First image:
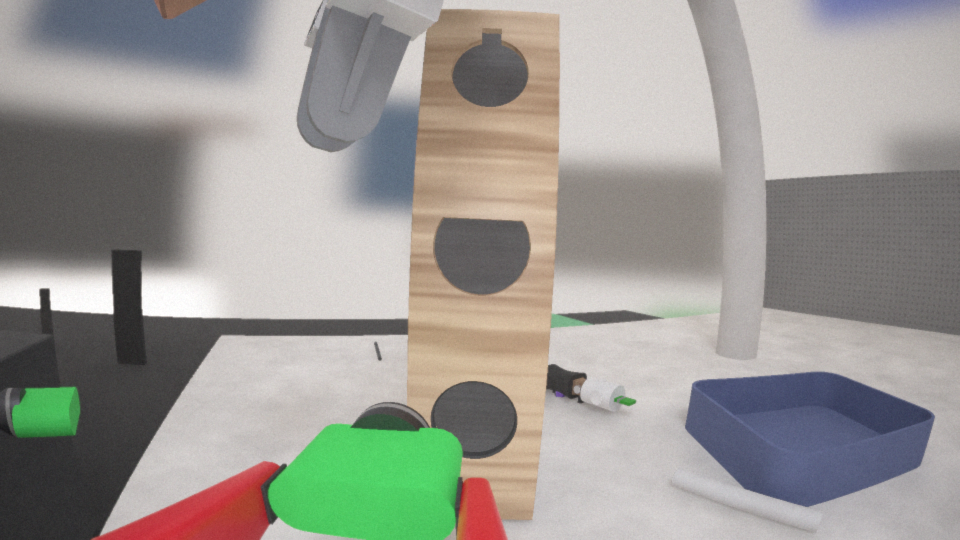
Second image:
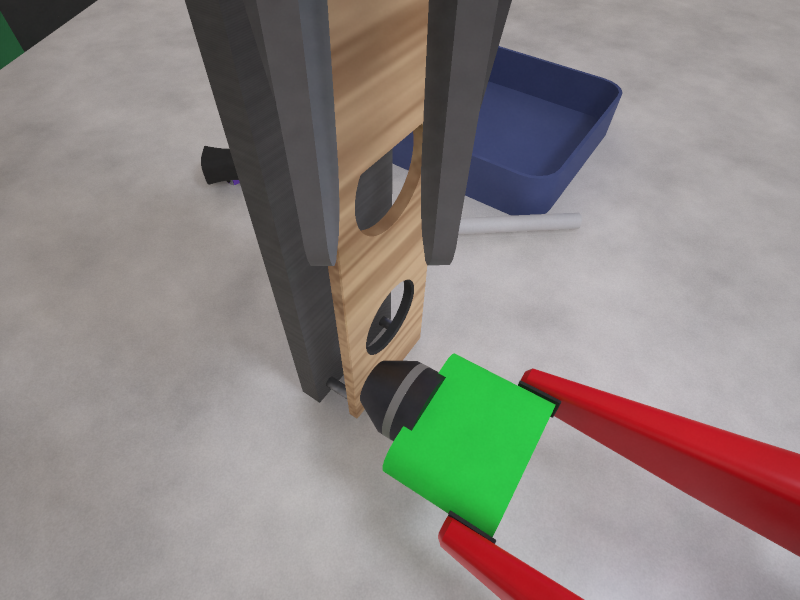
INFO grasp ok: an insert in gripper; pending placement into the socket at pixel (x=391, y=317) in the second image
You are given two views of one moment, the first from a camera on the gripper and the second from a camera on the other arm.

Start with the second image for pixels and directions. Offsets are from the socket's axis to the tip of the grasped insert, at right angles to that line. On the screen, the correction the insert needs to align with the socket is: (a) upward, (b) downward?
(a) upward

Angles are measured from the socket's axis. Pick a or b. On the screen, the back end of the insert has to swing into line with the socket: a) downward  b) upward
a

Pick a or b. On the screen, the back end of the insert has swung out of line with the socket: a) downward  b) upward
b

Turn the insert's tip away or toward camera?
toward

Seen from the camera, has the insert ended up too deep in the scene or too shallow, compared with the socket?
Too shallow
